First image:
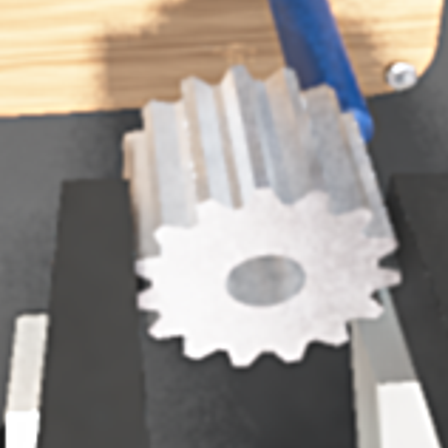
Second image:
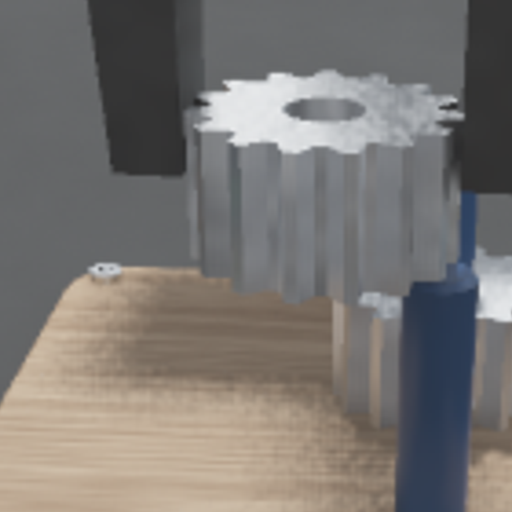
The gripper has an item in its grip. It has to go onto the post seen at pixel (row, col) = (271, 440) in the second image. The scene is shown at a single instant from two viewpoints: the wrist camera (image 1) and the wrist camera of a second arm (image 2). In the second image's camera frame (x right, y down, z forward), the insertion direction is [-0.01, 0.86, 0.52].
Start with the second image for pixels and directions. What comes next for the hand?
Shift the item 11.5 mm to the right and 0.7 mm toward the viewer. Then slide it straight on.
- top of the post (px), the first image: [340, 138]
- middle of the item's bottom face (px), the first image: [240, 153]
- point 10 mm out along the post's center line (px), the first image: [366, 221]
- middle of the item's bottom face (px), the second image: [324, 252]
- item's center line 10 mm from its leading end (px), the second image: [324, 153]
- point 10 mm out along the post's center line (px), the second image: [444, 173]
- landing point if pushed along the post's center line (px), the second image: [324, 266]
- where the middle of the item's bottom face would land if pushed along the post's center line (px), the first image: [238, 142]
